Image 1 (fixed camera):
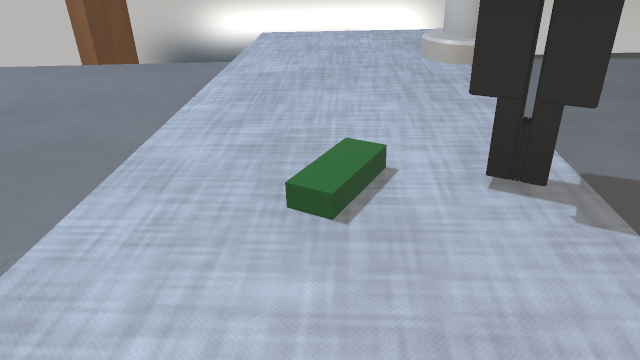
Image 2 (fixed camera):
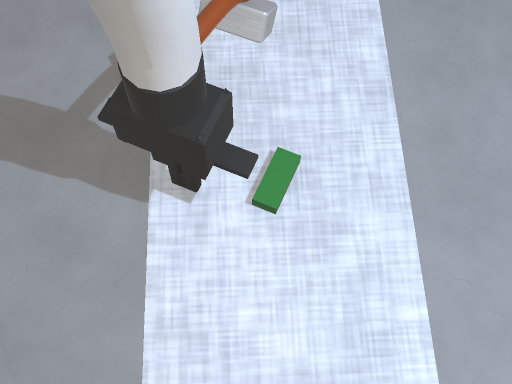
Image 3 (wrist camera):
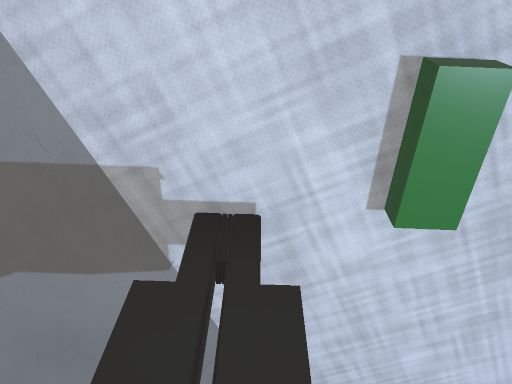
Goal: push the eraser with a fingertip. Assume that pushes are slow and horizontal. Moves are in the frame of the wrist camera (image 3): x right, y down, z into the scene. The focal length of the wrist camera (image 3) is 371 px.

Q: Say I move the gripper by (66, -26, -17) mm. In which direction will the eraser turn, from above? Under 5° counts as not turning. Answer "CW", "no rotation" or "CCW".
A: no rotation

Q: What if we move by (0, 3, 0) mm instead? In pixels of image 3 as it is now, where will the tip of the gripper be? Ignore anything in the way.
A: (227, 234)

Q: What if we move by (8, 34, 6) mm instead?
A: (250, 311)
